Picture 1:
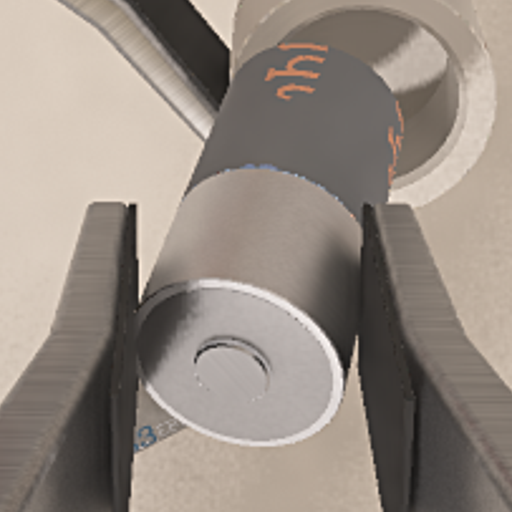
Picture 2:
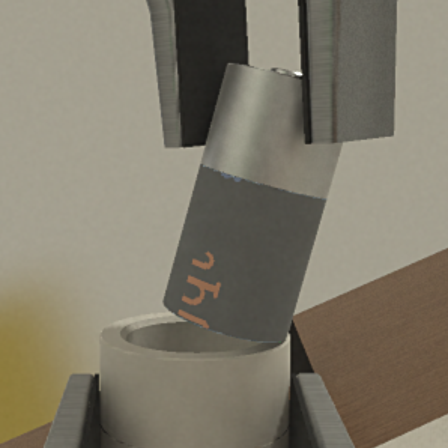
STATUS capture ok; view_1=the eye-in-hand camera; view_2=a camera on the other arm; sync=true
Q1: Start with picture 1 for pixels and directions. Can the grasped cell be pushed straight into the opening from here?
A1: Not yet. Tilt the grasped cell's tail end 13° right and 8° towards the camera, pivoting on its leading end. Move the grasped cell 7.2 mm right. Then guide it straight in.
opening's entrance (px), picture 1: x=361, y=102
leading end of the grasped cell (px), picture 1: x=313, y=117
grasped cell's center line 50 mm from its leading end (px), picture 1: x=233, y=366
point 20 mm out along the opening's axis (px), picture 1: x=370, y=169
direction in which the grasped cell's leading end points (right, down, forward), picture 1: [0.28, -0.46, 0.84]
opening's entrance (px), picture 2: x=194, y=332
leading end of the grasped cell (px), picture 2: x=224, y=319
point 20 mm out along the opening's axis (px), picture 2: x=194, y=236
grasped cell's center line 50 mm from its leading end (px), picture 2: x=291, y=79
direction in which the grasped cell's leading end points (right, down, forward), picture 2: [-0.26, 0.96, 0.10]
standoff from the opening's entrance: 3.6 mm
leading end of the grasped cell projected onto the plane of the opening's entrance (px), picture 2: x=224, y=337
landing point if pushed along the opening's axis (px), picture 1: x=312, y=105
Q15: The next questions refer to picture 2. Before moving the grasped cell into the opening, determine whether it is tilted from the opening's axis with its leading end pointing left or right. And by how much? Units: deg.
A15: left, 15°
